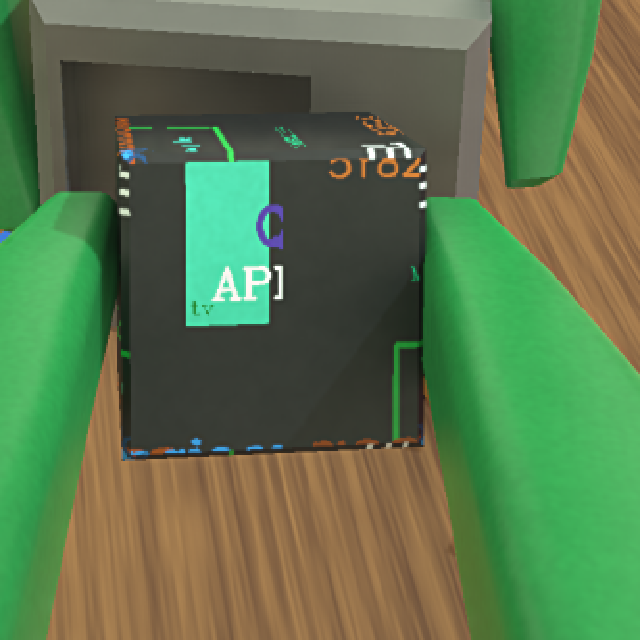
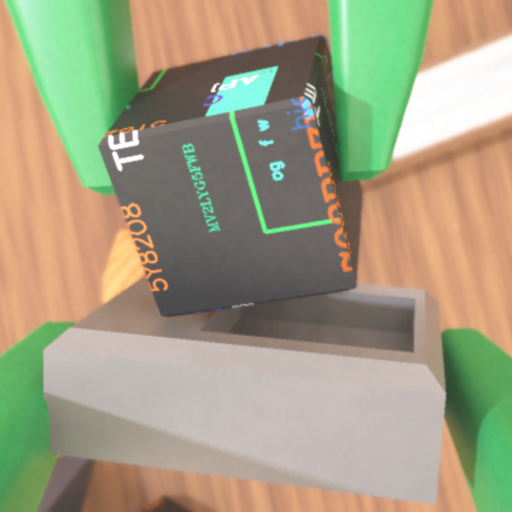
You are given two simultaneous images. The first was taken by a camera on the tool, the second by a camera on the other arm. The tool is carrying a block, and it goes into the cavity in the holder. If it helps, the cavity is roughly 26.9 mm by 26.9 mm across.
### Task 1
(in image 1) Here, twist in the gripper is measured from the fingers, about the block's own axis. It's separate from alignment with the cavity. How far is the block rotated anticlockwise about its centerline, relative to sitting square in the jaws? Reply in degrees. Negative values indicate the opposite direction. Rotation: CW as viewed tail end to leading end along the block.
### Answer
1
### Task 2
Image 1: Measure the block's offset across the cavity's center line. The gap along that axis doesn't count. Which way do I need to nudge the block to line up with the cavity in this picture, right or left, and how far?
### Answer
Left, 7.7 mm
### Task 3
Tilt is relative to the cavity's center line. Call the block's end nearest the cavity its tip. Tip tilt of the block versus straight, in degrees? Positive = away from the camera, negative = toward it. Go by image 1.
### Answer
+23°
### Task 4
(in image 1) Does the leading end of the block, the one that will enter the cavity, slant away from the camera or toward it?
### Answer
away
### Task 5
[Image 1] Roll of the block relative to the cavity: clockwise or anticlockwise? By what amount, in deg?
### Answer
1° anticlockwise
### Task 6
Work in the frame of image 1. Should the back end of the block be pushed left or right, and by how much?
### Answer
Left, 8°
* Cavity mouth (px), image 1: [185, 180]
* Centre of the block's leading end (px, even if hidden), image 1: [243, 238]
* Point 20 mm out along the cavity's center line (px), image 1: [146, 283]
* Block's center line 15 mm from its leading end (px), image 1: [260, 273]
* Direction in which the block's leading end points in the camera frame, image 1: [-0.12, -0.07, 0.99]
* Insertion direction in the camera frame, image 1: [0.14, -0.38, 0.91]
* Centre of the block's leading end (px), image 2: [270, 255]
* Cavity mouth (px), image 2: [317, 313]
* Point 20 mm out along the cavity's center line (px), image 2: [325, 170]
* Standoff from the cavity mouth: 7.2 mm
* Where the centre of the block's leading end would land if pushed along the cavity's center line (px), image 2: [267, 304]
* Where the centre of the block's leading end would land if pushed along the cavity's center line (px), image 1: [252, 203]
